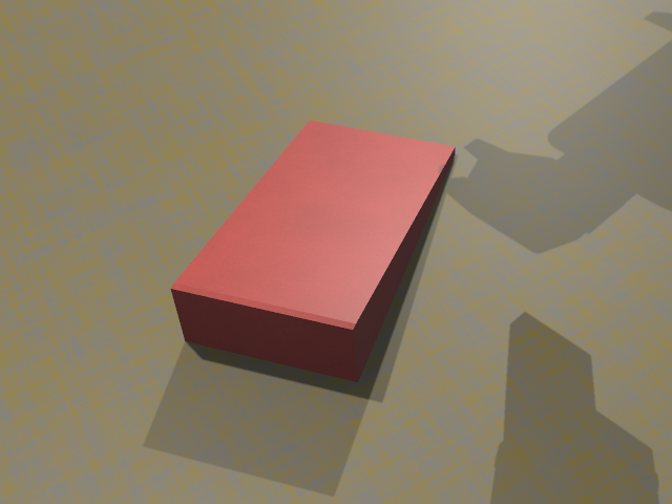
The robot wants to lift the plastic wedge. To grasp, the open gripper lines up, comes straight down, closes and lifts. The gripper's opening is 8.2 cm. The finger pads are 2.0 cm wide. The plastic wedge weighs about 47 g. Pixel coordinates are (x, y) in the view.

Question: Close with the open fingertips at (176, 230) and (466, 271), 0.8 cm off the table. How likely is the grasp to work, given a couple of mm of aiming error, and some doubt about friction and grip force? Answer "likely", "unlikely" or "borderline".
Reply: likely
